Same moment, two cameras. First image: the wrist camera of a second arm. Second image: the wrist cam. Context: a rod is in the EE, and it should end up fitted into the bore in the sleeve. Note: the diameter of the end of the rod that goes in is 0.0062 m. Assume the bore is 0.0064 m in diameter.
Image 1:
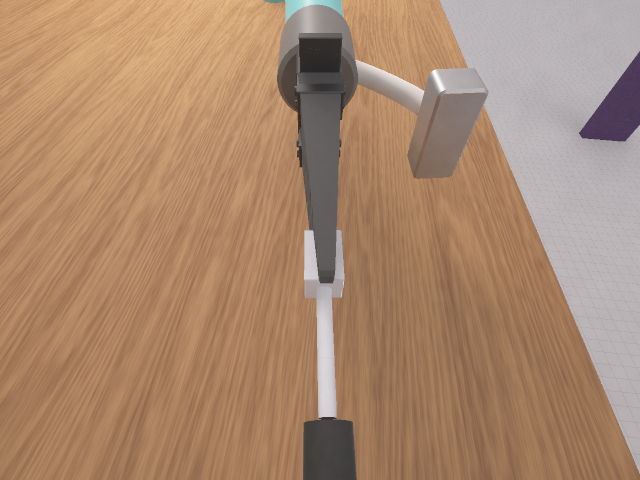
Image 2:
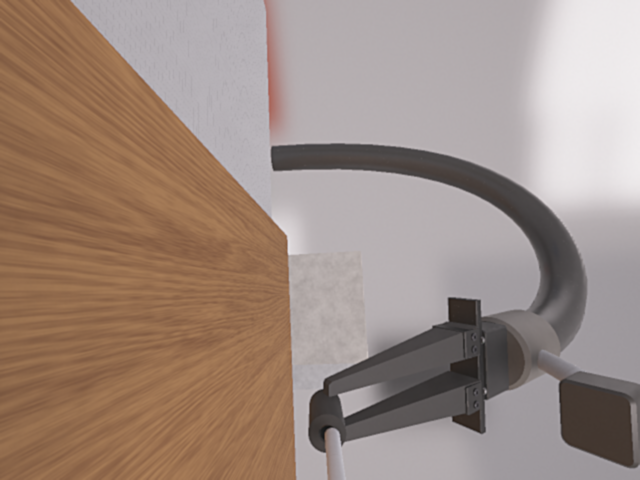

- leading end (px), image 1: [327, 418]
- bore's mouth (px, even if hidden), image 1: [328, 422]
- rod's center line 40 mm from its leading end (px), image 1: [324, 306]
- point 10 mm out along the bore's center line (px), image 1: [327, 390]
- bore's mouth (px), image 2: [327, 433]
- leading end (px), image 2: [332, 435]
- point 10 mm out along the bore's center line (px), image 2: [328, 446]
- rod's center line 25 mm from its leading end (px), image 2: [335, 473]
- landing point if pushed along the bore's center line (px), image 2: [332, 434]
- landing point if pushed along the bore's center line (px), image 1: [327, 422]

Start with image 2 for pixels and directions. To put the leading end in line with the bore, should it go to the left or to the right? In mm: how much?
left, 2.1 mm

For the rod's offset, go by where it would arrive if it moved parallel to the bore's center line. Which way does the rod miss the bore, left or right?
right

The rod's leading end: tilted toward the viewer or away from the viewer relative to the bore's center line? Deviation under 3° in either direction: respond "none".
none
